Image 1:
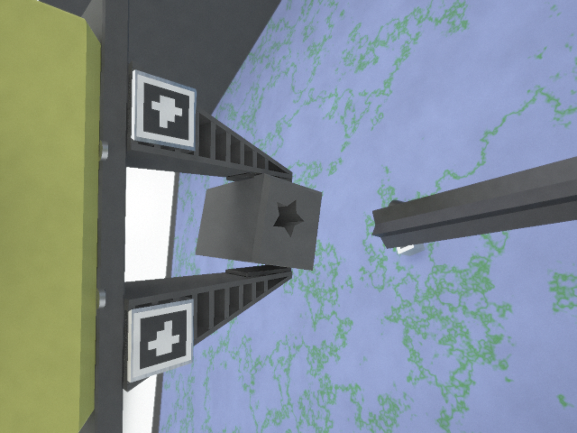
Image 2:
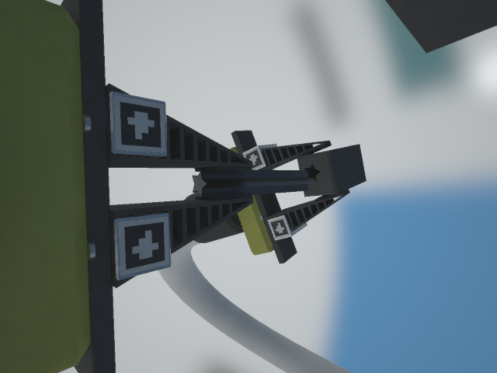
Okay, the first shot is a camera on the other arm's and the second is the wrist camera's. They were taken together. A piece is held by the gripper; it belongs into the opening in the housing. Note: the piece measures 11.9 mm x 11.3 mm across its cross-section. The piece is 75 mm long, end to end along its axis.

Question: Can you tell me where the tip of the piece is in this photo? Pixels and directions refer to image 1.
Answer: (381, 227)
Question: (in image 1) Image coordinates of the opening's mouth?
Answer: (288, 217)
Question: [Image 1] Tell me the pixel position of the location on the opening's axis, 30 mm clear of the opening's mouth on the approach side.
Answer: (355, 212)
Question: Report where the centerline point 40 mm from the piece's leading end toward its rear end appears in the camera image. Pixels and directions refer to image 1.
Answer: (547, 192)
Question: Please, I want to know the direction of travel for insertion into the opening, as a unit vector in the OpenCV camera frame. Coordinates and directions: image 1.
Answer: [-0.60, 0.05, 0.80]
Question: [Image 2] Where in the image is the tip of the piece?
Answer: (304, 180)
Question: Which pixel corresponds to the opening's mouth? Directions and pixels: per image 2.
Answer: (311, 172)
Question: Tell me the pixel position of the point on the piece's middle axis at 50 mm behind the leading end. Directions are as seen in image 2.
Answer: (243, 182)
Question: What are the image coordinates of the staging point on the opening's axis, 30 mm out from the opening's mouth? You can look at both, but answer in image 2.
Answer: (286, 180)
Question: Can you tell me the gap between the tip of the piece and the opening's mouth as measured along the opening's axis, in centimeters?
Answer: 2.90 cm
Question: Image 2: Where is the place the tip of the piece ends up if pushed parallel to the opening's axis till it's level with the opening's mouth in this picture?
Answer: (329, 172)
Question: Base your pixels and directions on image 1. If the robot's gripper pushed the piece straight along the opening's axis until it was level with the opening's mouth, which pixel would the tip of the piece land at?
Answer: (315, 229)
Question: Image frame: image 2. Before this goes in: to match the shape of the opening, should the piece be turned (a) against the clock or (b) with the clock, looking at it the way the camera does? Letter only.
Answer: a
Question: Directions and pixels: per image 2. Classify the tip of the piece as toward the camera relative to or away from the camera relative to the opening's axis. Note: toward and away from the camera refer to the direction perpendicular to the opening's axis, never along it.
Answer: Toward
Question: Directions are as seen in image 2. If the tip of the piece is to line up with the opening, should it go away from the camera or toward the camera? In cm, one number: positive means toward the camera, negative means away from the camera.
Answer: -1.25
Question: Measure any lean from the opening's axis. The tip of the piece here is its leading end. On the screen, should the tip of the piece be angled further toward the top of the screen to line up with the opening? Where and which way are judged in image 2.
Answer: Yes
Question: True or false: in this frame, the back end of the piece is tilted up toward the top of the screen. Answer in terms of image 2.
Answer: True
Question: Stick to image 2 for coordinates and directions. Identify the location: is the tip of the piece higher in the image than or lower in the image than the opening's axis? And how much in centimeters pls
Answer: Lower, 0.35 cm
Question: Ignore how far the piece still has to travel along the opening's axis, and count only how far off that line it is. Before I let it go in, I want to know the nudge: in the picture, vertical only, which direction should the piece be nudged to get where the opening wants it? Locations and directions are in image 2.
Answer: Up
